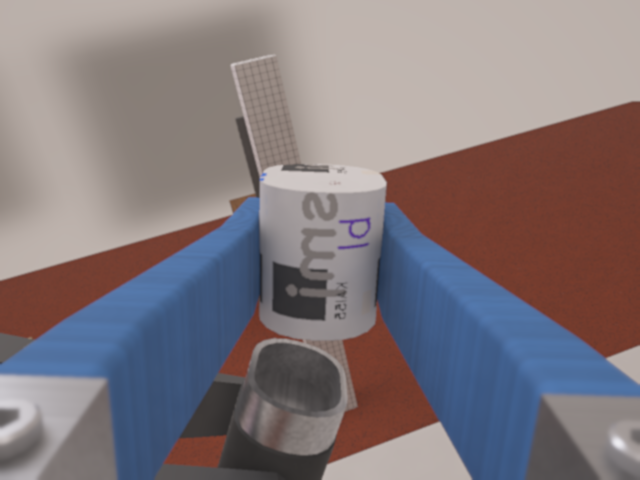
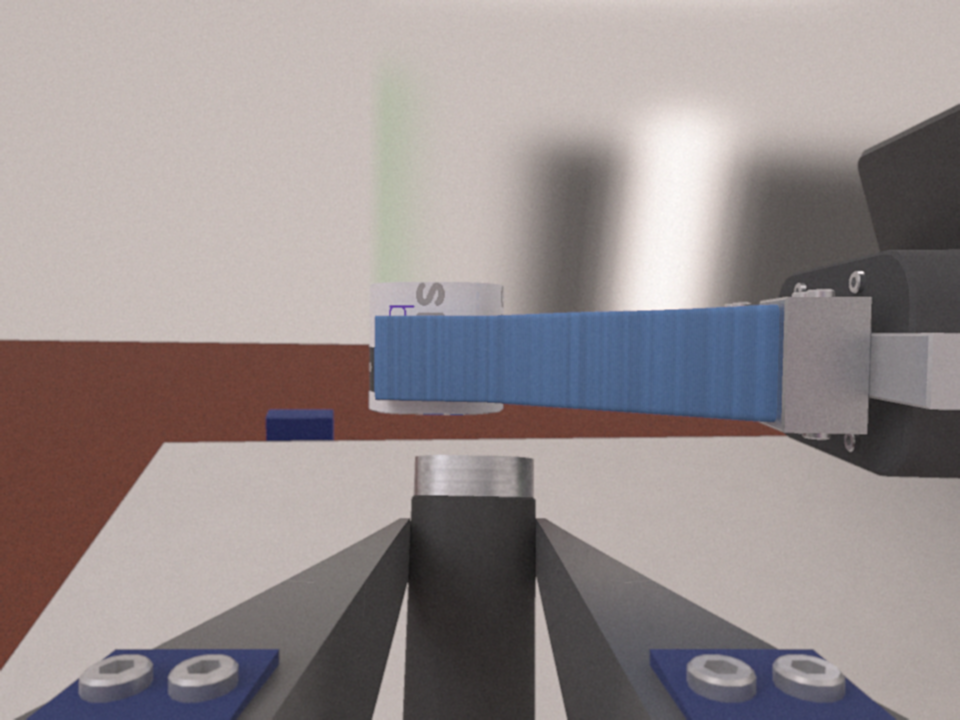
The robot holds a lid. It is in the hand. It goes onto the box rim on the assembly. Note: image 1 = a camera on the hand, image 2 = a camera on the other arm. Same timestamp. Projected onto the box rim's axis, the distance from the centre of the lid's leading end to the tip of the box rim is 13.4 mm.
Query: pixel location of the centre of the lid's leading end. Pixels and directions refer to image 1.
[317, 306]
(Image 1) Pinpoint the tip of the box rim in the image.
[299, 373]
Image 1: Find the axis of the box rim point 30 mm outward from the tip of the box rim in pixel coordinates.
[336, 259]
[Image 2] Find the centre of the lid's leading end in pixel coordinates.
[437, 408]
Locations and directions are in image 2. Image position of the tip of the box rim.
[474, 458]
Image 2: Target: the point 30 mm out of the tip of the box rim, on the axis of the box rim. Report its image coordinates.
[476, 348]
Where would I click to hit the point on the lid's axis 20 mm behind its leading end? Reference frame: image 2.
[437, 334]
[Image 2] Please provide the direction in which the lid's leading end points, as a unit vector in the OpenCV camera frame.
[-0.01, 1.00, 0.05]
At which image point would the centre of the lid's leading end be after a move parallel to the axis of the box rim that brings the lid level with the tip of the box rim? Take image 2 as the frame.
[435, 458]
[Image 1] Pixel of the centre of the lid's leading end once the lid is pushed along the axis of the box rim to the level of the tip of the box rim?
[302, 352]
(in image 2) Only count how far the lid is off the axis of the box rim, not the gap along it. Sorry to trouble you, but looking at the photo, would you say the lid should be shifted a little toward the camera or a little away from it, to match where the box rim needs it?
toward
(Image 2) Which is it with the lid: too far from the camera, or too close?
Too far from the camera, 2 mm.
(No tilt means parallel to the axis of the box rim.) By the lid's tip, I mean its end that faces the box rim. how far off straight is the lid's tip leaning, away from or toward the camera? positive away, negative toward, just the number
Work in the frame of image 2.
+14.4°
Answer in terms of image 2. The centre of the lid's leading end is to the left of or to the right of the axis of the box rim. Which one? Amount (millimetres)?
10 mm left
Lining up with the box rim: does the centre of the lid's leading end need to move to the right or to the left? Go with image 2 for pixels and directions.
right
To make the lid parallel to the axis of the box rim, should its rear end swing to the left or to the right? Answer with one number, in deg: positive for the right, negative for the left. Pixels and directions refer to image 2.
1.3
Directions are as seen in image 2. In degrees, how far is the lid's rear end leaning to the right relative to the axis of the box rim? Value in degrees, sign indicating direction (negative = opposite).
-1.3
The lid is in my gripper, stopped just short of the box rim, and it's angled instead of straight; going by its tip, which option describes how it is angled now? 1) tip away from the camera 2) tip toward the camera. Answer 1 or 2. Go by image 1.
1
